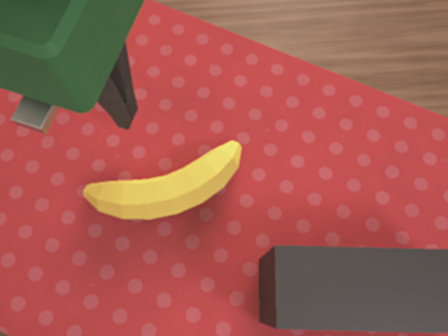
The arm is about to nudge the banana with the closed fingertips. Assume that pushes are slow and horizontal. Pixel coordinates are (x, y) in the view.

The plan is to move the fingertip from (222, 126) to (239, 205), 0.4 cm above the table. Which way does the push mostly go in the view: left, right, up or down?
down

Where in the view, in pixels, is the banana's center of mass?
(169, 187)

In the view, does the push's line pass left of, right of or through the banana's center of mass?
Right of it

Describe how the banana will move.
It slides, and turns clockwise by about 50° (seen from above).
